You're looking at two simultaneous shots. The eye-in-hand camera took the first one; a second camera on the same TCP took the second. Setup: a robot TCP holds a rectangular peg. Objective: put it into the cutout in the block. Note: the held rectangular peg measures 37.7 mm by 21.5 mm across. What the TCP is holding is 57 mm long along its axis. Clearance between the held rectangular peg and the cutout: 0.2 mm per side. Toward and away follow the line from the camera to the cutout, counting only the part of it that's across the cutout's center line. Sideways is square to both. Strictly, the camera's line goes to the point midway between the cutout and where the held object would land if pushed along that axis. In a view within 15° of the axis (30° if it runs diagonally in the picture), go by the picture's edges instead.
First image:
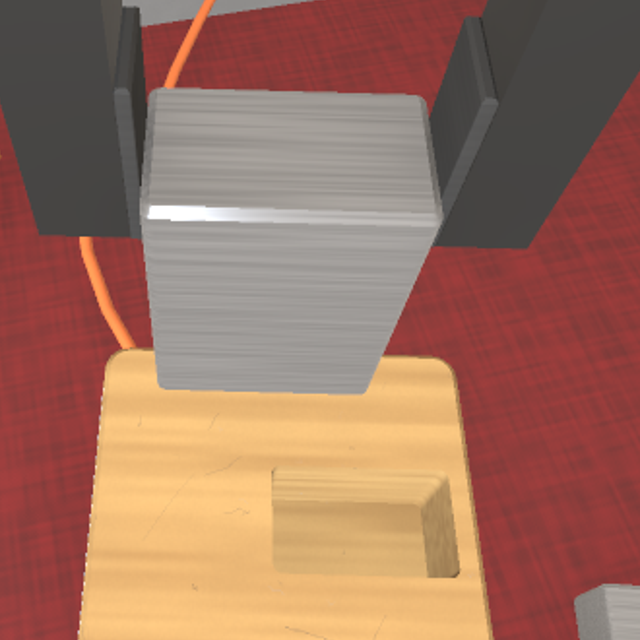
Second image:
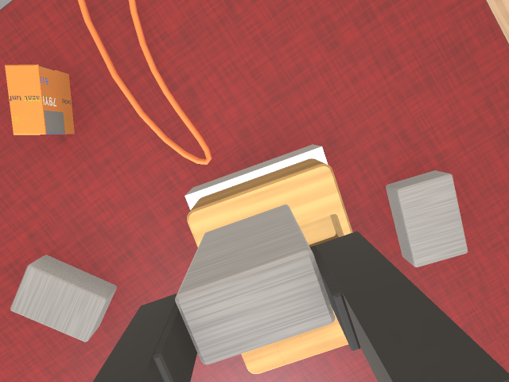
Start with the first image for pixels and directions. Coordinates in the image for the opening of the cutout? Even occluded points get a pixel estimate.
[363, 520]

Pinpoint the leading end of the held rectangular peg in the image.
[261, 340]

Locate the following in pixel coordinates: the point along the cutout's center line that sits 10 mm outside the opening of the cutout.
[371, 507]

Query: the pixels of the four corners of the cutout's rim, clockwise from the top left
[271, 465], [447, 470], [461, 578], [272, 573]

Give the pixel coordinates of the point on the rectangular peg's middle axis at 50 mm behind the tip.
[285, 181]

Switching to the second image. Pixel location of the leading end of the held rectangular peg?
[253, 241]

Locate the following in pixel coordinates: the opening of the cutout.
[309, 243]

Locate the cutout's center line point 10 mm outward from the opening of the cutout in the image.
[312, 249]

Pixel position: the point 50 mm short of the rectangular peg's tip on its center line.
[255, 297]

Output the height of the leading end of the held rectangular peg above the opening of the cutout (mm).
37 mm

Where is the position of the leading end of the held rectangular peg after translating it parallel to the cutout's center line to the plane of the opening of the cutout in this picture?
[253, 218]

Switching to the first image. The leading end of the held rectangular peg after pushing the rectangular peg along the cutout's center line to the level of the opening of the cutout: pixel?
[250, 411]

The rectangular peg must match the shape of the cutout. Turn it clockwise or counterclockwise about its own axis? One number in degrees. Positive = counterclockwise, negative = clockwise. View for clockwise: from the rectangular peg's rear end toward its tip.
0

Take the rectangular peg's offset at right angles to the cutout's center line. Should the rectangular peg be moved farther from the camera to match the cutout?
No

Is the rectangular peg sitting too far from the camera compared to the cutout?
Yes
